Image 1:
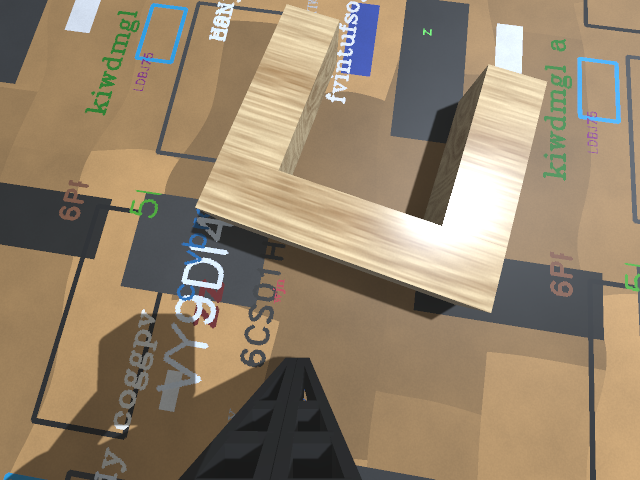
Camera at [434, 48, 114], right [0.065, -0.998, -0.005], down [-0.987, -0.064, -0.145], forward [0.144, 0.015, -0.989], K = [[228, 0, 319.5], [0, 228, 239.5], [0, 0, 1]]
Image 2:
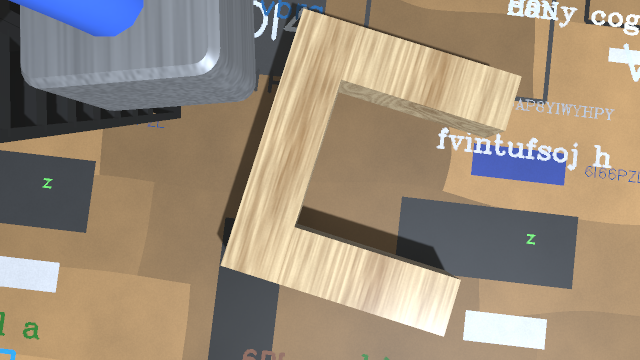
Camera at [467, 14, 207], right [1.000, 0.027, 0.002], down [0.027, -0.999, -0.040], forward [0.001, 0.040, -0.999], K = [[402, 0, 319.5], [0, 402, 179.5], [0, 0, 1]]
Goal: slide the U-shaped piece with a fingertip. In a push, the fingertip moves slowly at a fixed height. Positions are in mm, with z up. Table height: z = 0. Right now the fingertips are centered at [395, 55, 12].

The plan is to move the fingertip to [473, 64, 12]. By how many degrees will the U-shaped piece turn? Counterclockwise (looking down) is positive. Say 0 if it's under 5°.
-17
